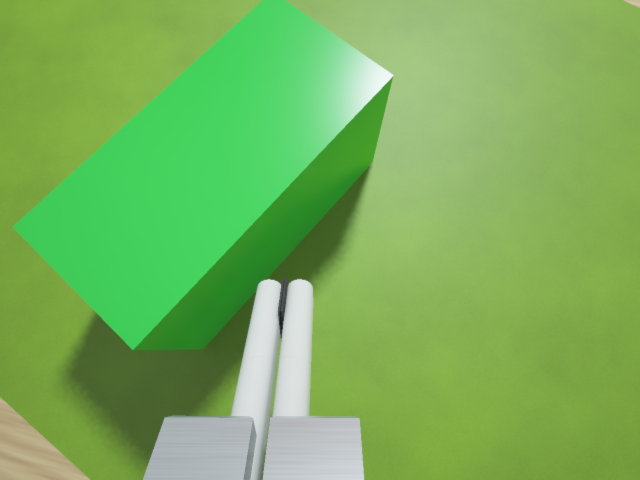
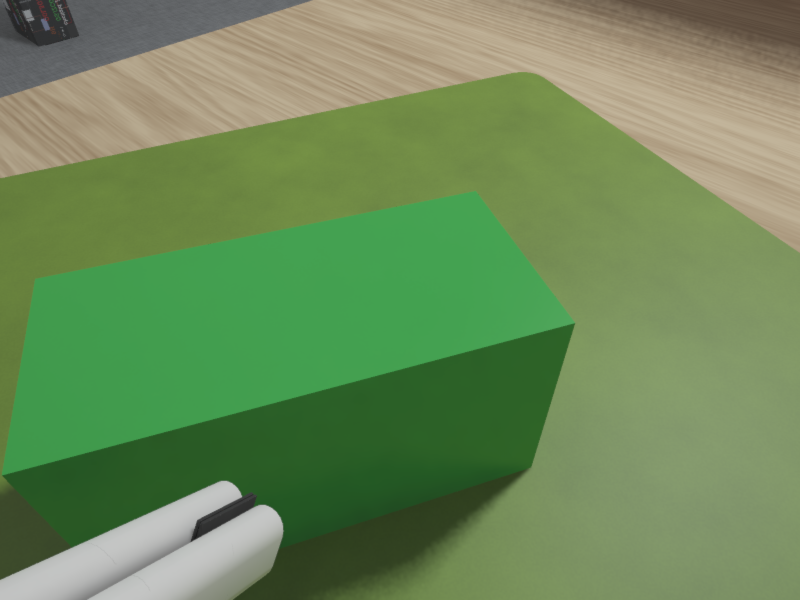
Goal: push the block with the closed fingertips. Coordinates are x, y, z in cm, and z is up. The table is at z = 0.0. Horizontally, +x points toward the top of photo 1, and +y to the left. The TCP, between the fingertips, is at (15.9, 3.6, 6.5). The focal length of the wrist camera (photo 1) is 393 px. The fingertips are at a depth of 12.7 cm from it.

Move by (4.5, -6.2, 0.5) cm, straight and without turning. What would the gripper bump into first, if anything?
Nothing

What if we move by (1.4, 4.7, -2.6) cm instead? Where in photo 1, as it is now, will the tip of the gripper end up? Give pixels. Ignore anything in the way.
(176, 266)

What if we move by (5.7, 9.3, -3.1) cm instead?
(86, 175)
